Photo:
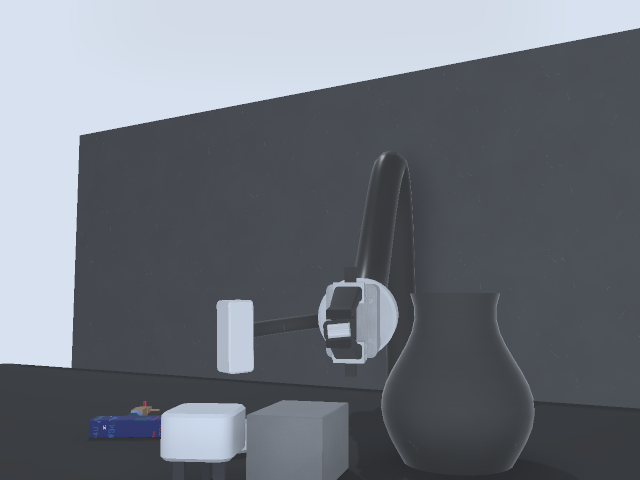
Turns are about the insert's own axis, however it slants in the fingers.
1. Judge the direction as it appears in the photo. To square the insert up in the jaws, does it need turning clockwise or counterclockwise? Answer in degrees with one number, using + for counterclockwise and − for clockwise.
-6
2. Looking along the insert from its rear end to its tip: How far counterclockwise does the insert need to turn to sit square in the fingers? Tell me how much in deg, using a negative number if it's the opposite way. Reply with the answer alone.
6
